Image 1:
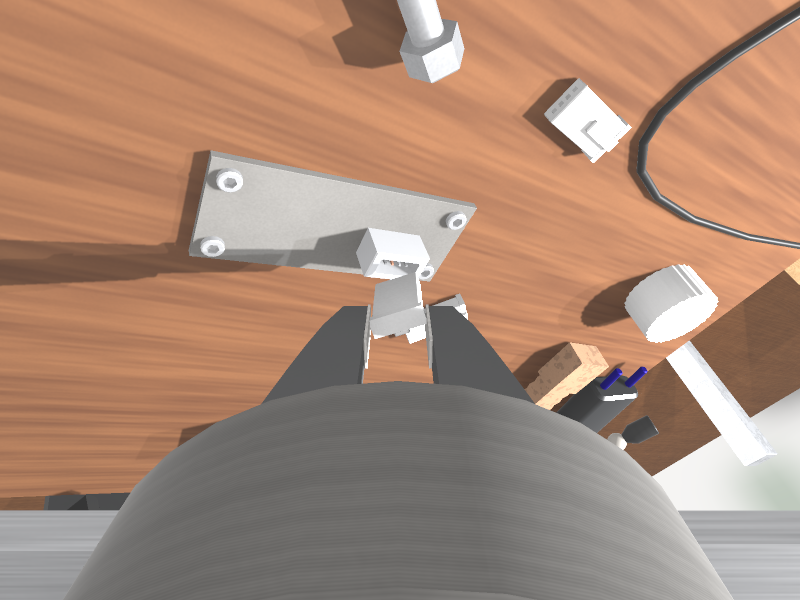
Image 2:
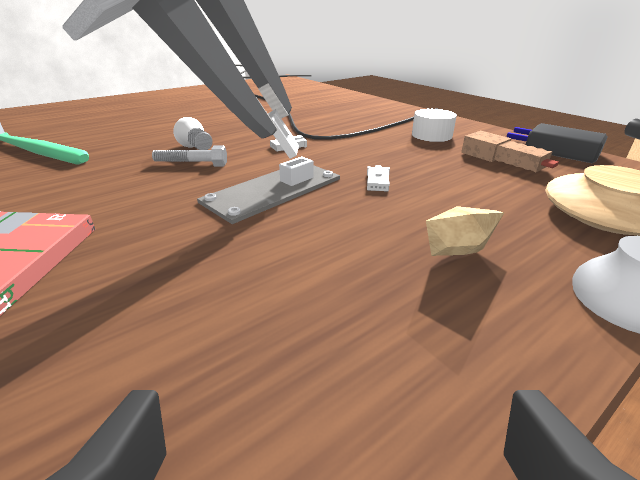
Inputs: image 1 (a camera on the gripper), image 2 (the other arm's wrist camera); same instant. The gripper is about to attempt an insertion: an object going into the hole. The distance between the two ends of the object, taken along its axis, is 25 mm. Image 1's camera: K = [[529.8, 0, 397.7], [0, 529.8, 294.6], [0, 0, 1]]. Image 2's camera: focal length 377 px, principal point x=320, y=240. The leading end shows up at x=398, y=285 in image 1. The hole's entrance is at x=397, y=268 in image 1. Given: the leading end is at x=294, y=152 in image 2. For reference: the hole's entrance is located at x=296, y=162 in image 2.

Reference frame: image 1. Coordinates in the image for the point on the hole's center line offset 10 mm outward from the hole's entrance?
x=406, y=292
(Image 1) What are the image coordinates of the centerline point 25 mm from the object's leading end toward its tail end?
x=397, y=321
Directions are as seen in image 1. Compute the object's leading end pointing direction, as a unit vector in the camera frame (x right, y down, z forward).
[0.00, -0.39, 0.92]
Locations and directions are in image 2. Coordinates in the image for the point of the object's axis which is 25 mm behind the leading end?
x=270, y=116
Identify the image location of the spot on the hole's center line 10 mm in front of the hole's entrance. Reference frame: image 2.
x=295, y=146
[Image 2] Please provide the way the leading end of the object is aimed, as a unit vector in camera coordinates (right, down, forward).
[0.51, 0.68, 0.53]
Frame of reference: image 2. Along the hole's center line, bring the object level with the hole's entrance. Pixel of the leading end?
x=295, y=163
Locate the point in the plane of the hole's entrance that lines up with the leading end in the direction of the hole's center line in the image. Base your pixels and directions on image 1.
x=391, y=269
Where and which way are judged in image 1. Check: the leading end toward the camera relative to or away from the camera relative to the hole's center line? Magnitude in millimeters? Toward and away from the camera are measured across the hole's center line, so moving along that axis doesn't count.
toward, 1 mm
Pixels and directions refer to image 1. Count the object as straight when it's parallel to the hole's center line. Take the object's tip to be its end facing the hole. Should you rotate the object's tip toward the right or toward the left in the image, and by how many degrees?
Toward the left, 7.5°
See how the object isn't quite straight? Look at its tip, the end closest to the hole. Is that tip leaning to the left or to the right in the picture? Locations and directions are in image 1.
Right
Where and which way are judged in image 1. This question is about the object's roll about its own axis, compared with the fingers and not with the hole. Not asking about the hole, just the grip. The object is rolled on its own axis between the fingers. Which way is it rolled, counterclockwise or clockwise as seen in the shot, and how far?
Counterclockwise, 18.3°
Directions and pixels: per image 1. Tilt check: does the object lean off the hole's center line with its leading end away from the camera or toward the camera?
away
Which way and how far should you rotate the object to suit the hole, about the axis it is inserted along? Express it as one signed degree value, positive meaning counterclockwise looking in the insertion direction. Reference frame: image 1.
-39.4°
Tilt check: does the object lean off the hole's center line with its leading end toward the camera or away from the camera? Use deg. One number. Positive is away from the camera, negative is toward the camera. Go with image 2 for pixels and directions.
2.9
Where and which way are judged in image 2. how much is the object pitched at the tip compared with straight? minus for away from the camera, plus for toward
-2.9°
